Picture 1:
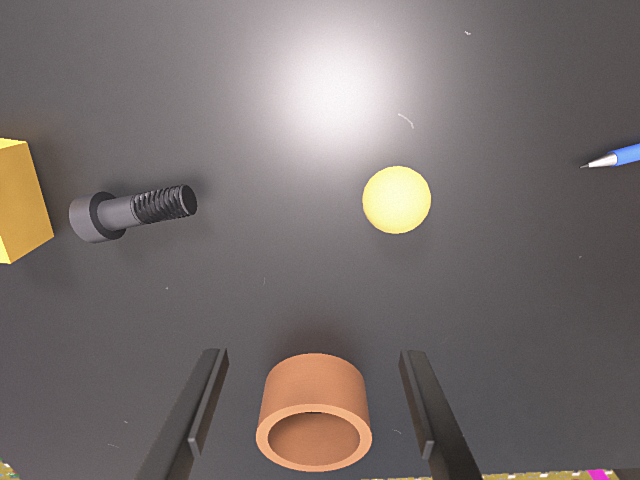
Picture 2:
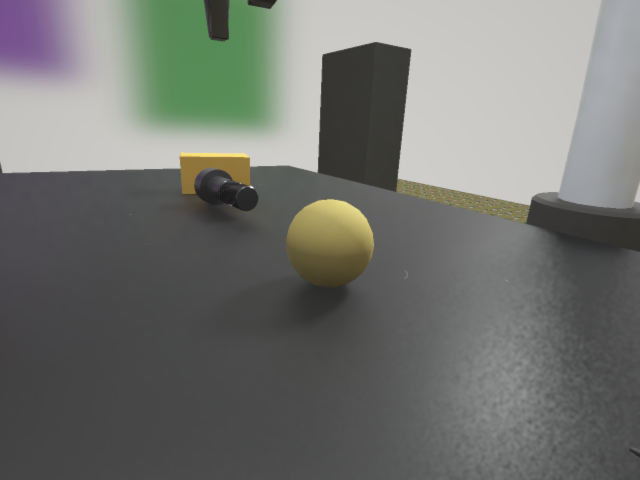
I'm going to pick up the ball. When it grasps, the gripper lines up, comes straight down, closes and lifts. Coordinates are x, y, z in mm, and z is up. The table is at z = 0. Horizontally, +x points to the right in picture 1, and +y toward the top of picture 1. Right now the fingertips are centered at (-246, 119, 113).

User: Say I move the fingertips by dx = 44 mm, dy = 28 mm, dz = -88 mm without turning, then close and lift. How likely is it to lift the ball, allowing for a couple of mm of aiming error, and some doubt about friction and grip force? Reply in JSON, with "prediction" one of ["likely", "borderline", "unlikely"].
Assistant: {"prediction": "borderline"}
